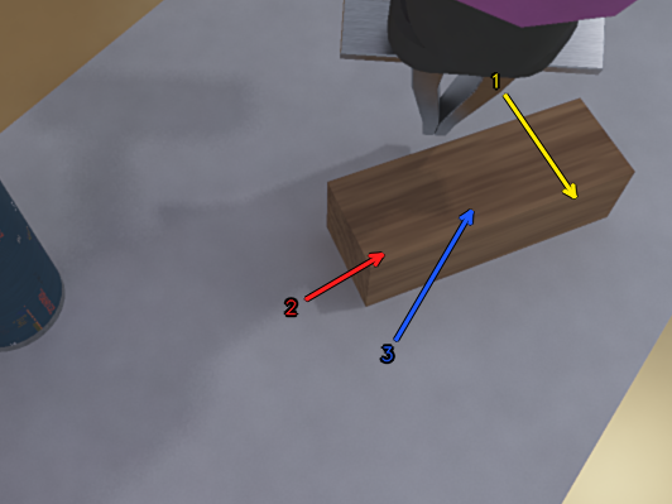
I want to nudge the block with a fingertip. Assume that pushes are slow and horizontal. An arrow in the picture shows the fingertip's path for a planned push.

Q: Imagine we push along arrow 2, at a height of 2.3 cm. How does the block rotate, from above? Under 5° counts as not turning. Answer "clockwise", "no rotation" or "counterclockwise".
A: no rotation
